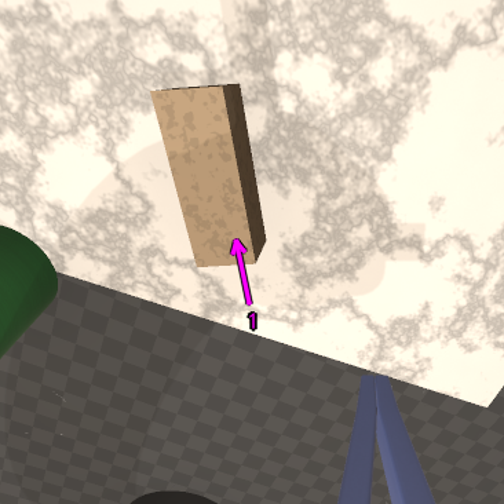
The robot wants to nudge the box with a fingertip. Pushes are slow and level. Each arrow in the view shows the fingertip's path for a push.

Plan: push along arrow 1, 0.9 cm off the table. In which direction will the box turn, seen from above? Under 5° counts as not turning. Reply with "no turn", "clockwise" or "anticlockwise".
no turn
